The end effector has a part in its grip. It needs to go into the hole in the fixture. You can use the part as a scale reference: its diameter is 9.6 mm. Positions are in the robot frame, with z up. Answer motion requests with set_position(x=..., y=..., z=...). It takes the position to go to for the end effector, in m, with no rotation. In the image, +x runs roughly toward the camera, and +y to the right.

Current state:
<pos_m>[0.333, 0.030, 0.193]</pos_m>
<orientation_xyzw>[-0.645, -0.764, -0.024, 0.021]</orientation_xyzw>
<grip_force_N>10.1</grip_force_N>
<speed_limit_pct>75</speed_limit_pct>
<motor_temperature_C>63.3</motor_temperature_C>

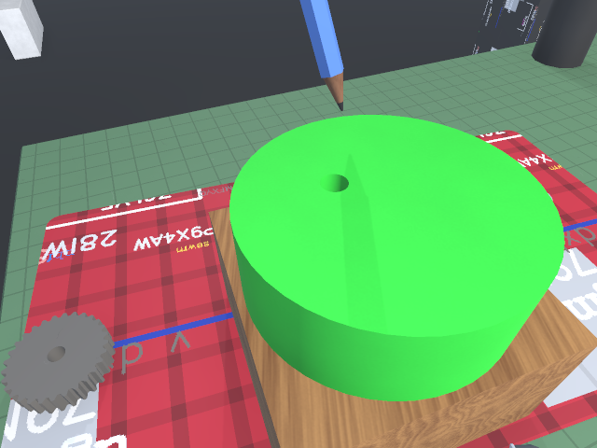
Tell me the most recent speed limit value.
75%
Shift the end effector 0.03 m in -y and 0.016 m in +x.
set_position(x=0.349, y=0.000, z=0.193)
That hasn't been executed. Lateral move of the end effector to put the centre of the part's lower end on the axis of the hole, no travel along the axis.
set_position(x=0.367, y=0.024, z=0.193)
